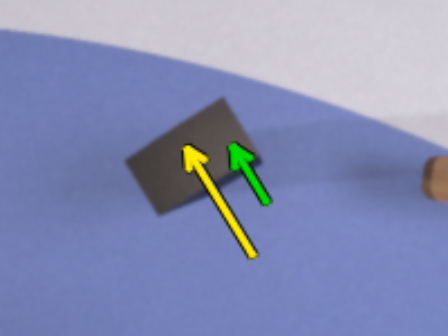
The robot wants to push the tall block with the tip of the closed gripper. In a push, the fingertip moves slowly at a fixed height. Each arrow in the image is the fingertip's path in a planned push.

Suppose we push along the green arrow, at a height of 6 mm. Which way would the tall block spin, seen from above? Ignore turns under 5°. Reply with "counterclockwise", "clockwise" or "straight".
counterclockwise
